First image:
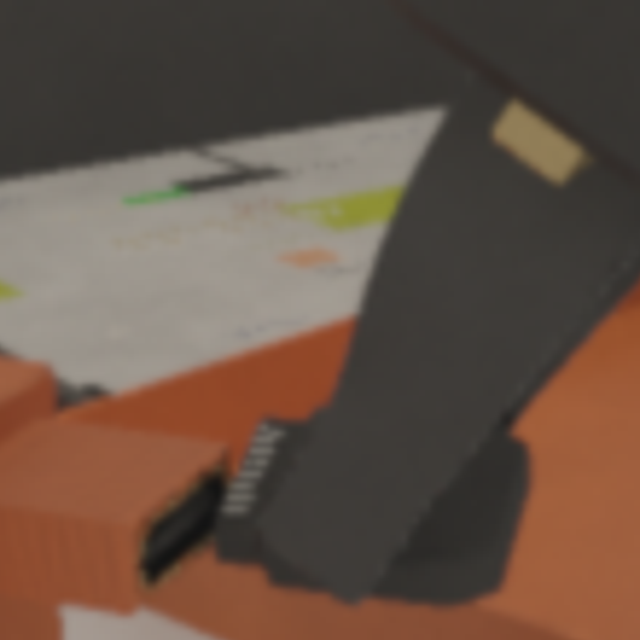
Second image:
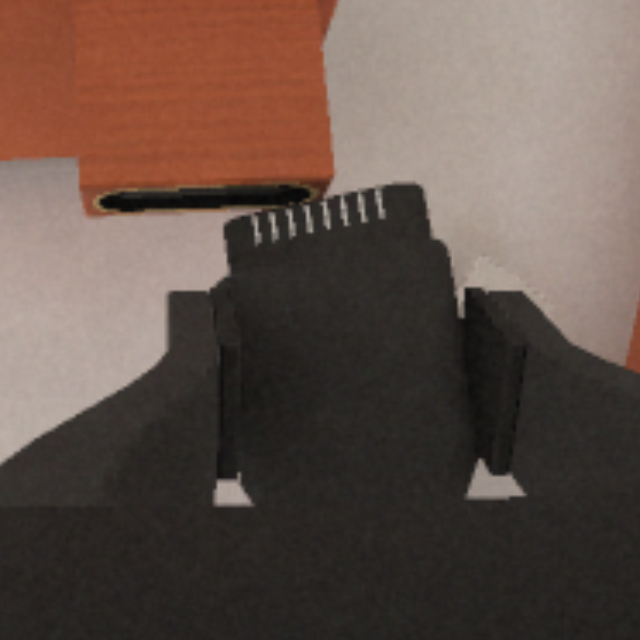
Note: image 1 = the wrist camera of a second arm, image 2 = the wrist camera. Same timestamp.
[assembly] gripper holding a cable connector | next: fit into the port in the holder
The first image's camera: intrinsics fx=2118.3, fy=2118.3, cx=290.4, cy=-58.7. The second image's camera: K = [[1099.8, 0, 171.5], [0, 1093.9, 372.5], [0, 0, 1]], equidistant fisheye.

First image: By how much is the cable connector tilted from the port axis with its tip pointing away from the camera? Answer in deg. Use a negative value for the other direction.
-3
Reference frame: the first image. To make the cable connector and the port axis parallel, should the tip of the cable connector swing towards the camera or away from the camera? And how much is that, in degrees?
away, 3°
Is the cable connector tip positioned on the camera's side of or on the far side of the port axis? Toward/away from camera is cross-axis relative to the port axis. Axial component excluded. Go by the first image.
far side
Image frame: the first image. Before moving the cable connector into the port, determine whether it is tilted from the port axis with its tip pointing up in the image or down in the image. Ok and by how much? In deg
down, 2°
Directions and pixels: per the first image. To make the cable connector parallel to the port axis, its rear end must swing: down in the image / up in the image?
down
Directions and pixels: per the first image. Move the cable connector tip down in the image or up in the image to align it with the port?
down
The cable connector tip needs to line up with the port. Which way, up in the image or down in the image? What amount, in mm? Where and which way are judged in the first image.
down, 6.1 mm
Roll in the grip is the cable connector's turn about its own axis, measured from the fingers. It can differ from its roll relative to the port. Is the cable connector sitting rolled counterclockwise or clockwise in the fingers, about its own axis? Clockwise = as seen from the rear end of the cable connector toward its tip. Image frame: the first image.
counterclockwise
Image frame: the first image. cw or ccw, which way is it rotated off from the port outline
ccw
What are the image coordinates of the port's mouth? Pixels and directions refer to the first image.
[185, 527]
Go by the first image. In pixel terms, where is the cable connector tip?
[241, 487]
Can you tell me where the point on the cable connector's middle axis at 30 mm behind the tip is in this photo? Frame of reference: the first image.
[454, 509]
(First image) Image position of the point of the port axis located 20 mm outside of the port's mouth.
[326, 549]
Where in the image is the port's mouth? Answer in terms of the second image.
[205, 198]
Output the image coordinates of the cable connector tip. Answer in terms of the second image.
[322, 207]
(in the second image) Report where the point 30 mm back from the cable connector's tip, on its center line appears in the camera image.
[358, 452]
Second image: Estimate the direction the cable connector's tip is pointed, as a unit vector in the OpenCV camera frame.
[-0.12, -0.98, 0.17]
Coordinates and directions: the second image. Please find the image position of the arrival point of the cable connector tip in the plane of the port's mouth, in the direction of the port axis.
[320, 193]
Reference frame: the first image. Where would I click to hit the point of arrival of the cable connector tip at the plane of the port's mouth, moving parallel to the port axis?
[230, 486]
